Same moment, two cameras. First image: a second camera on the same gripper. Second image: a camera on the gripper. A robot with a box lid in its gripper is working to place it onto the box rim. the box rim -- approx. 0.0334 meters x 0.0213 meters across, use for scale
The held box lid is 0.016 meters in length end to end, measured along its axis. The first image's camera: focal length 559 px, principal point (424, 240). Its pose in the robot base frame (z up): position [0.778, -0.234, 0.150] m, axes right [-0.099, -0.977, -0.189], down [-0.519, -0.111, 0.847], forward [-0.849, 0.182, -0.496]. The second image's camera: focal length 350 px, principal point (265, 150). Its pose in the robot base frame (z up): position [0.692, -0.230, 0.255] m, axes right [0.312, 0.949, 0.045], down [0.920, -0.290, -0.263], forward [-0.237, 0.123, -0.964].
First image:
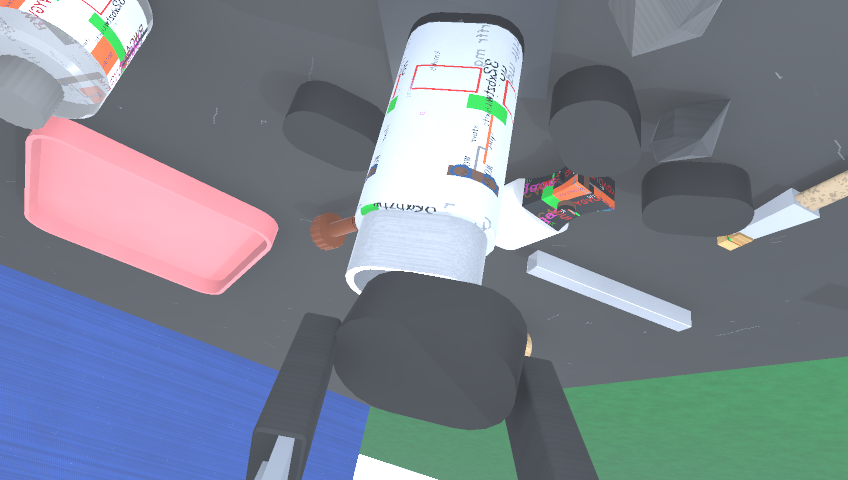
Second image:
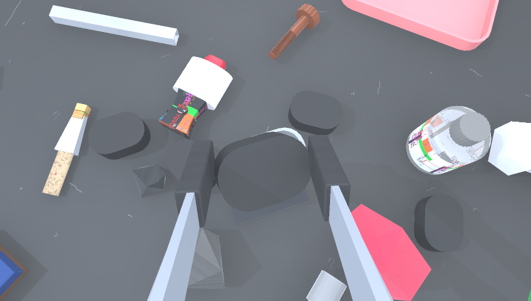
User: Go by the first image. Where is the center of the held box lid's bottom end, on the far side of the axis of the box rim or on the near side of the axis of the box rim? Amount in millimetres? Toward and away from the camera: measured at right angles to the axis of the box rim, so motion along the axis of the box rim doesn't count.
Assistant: Near side, 8 mm
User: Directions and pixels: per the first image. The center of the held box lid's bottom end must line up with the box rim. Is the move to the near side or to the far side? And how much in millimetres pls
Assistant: Far side, 8 mm
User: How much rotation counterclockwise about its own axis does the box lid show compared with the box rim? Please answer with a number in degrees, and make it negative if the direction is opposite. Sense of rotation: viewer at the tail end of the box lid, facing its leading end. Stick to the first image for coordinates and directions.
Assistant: 0.2
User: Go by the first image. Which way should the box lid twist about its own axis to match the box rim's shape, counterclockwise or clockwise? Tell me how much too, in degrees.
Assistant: Clockwise, 0.2°
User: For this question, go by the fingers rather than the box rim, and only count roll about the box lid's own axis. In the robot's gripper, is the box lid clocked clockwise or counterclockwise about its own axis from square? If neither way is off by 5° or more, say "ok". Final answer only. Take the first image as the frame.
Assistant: Counterclockwise
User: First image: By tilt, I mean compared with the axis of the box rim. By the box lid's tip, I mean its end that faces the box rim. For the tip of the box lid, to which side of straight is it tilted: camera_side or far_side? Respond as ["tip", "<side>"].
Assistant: ["tip", "far_side"]
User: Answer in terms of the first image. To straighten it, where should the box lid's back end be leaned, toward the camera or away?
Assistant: It should be leaned away from the camera.
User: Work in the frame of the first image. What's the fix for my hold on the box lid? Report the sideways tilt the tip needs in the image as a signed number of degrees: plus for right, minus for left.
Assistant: -8.9°
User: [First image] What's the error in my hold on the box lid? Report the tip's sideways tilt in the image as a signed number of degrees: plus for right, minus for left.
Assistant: 8.9°
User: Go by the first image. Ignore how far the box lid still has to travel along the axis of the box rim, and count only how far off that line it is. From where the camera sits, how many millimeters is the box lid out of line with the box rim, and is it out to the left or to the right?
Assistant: 8 mm, to the right
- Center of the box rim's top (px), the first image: (411, 290)
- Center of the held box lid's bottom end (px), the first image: (440, 324)
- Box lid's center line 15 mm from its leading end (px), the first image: (421, 371)
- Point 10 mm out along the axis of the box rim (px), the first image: (402, 328)
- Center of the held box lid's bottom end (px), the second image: (257, 165)
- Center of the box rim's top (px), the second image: (272, 152)
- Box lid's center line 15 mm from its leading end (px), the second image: (265, 172)
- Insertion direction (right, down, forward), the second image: [-0.04, 0.26, 0.96]
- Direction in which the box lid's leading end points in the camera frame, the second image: [-0.25, -0.15, 0.96]
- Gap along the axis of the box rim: 10 mm
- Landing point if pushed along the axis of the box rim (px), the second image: (256, 170)
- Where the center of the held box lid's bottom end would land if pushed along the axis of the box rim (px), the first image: (448, 284)
